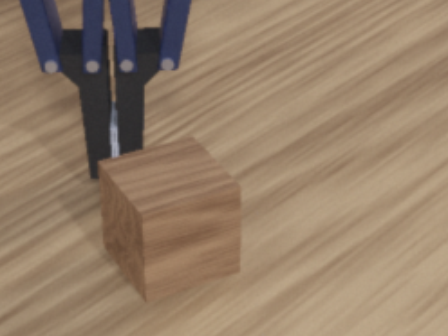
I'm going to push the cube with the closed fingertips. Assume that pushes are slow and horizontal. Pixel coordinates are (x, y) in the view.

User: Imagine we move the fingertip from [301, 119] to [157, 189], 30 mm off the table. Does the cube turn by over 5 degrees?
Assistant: Yes
